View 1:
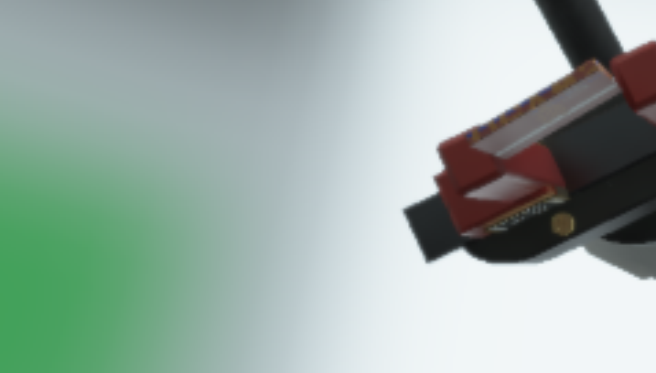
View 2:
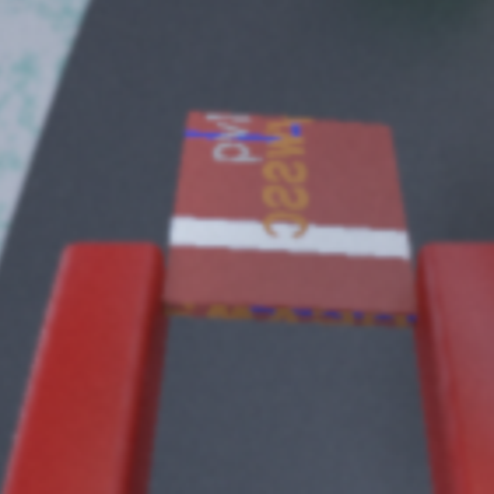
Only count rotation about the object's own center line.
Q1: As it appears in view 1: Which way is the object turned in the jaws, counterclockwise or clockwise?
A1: counterclockwise
